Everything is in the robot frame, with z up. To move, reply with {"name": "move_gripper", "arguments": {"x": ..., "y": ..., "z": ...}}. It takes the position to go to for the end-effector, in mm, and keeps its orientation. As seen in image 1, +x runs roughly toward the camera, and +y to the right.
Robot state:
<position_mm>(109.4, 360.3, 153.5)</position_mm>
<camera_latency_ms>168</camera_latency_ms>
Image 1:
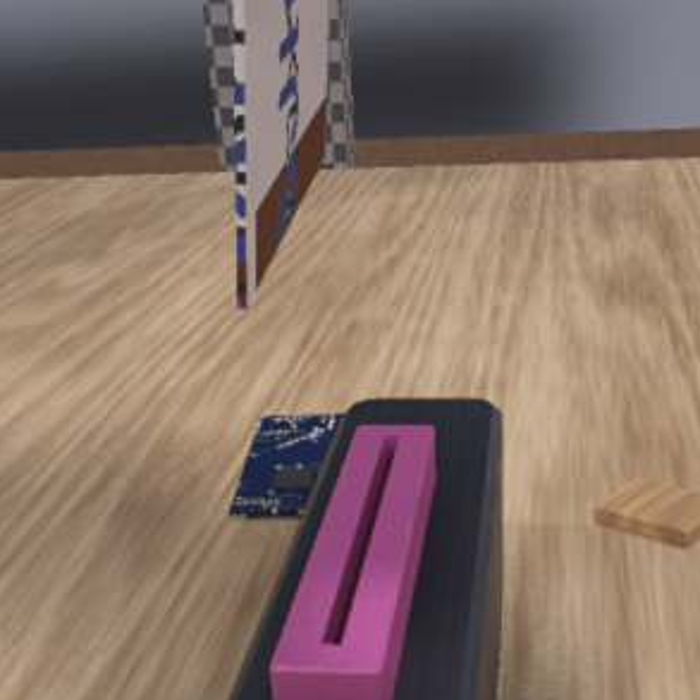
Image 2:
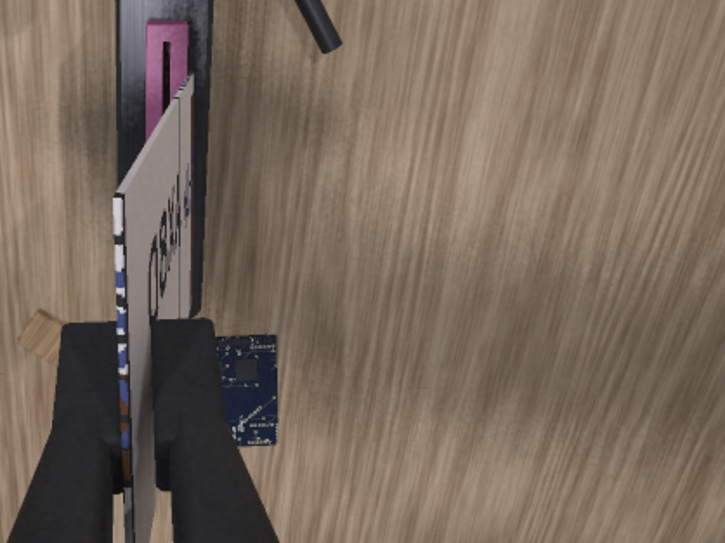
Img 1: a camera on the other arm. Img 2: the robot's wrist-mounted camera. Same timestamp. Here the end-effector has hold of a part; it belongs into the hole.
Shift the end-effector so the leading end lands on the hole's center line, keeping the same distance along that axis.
{"name": "move_gripper", "arguments": {"x": 110.6, "y": 366.7, "z": 153.5}}
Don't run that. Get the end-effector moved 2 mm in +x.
{"name": "move_gripper", "arguments": {"x": 111.4, "y": 360.3, "z": 153.5}}
